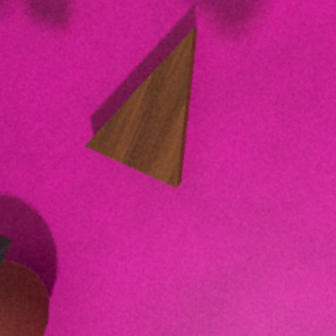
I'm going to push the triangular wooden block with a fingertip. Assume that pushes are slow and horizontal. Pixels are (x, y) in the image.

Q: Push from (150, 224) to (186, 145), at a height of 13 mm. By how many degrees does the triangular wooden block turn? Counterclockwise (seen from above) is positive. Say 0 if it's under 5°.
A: 25
